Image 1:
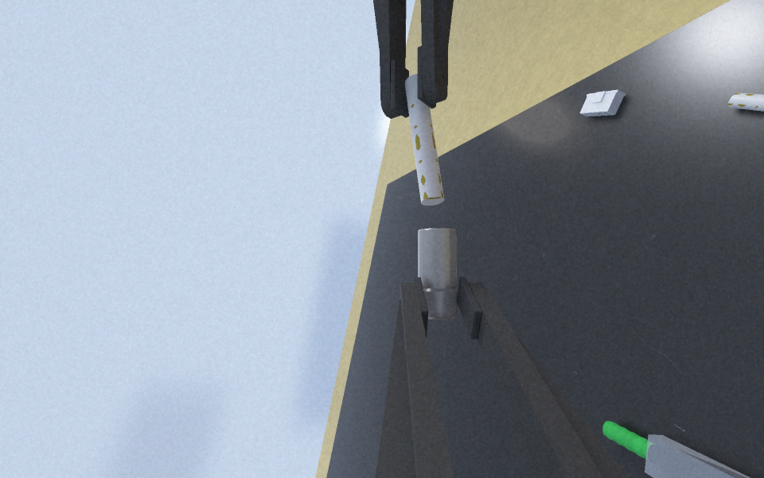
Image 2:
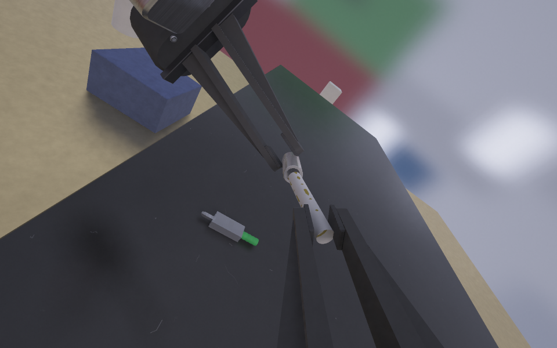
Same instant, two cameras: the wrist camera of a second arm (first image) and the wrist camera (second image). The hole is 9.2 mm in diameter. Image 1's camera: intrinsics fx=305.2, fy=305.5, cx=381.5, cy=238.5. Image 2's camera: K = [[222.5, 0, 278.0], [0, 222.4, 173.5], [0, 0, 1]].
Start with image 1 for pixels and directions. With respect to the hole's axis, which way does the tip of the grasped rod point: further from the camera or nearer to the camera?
nearer
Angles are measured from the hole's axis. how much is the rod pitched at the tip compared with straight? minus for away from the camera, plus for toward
+11°
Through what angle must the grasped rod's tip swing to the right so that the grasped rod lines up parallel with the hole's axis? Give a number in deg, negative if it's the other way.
-7
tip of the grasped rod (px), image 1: (432, 201)
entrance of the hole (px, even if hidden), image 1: (436, 229)
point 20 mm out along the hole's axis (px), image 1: (436, 171)
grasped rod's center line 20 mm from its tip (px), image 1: (424, 148)
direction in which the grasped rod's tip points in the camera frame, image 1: [0.09, 0.96, -0.26]
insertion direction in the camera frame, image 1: [0.00, 1.00, -0.05]
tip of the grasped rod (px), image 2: (294, 177)
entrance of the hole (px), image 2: (292, 174)
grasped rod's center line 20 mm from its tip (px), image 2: (304, 197)
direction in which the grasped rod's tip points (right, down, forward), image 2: [-0.20, -0.48, 0.85]
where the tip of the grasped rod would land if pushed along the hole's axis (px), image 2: (293, 171)
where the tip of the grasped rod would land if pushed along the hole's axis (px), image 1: (433, 229)
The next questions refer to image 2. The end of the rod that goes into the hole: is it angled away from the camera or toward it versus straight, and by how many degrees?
Toward the camera, 8°
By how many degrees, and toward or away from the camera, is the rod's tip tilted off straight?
8 degrees, toward the camera.
